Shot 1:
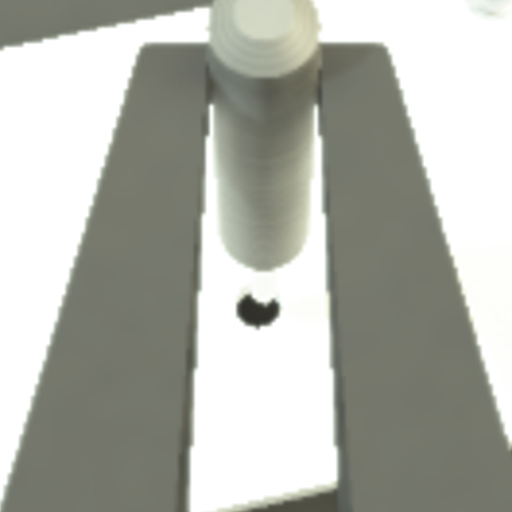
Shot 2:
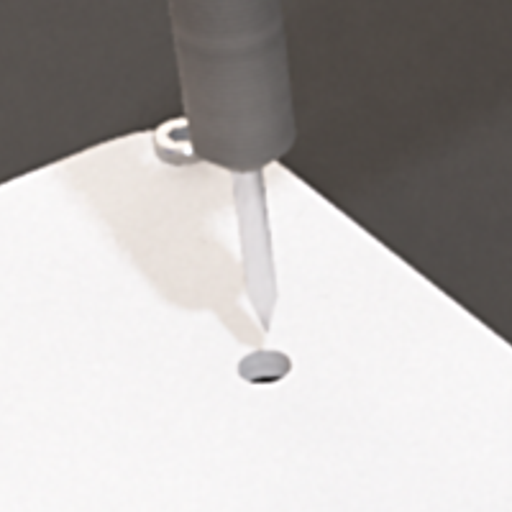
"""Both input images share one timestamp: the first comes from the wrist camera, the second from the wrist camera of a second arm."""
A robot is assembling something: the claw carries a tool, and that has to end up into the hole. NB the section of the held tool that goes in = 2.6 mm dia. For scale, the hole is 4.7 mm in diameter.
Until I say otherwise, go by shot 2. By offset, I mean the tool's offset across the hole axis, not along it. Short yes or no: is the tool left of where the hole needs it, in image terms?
No
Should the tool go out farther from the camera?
No
